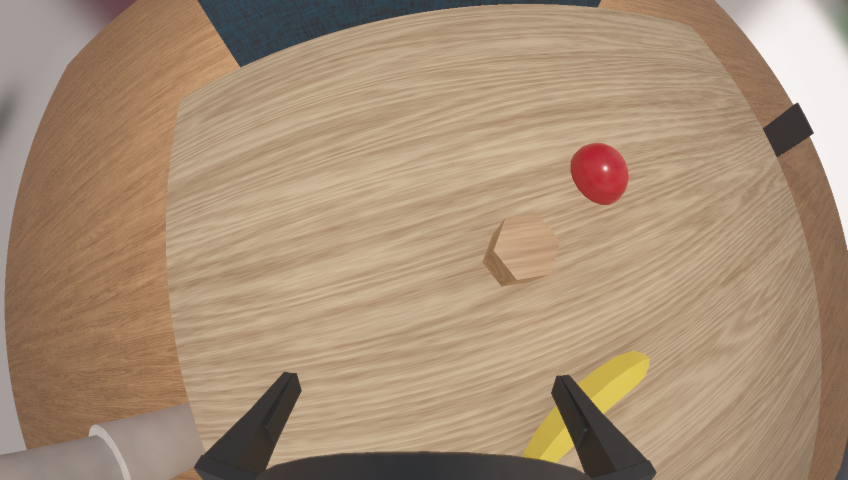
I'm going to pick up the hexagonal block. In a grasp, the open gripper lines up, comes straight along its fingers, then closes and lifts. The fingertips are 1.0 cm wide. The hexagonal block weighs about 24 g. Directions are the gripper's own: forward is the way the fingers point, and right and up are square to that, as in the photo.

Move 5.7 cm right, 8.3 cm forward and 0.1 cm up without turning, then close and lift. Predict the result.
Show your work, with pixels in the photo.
Open fingertips: (441, 292) and (587, 288)
Their height above the table: 1.5 cm
Way in: clear.
Between the pads: nothing. They close 0.1 cm to the side of it.
Answer: The fingers miss it, and close on air.
